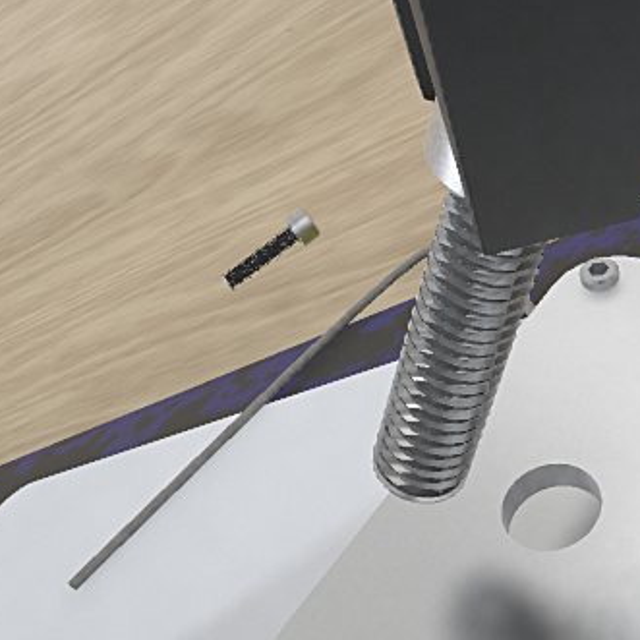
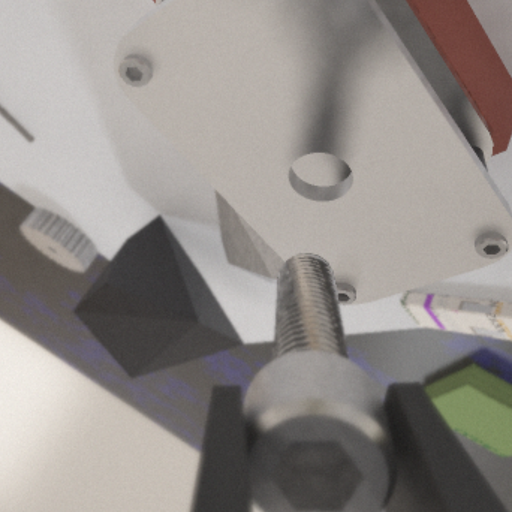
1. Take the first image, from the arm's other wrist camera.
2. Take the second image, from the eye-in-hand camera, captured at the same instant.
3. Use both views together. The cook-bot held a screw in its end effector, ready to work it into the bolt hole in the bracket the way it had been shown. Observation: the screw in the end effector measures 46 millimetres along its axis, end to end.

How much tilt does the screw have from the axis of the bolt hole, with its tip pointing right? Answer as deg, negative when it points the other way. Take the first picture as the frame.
-27
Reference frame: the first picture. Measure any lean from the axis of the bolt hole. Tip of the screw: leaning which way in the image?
Left
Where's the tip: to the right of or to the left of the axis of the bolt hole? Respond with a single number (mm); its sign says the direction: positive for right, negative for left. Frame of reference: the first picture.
-11.8
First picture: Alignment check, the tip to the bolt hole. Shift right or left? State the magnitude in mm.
right, 11.8 mm
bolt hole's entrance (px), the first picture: [551, 505]
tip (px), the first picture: [419, 467]
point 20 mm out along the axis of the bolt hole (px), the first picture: [515, 382]
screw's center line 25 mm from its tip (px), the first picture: [479, 273]
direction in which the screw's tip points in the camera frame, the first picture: [-0.28, 0.83, 0.48]
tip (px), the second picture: [306, 278]
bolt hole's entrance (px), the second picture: [320, 177]
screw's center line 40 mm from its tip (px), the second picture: [314, 434]
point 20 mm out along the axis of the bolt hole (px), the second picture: [312, 264]
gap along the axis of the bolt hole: 13.2 mm
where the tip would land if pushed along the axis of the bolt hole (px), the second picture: [311, 224]
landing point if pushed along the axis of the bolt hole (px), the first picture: [449, 544]
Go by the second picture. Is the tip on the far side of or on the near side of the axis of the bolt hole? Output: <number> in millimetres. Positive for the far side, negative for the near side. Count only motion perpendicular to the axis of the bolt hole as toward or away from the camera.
11.8
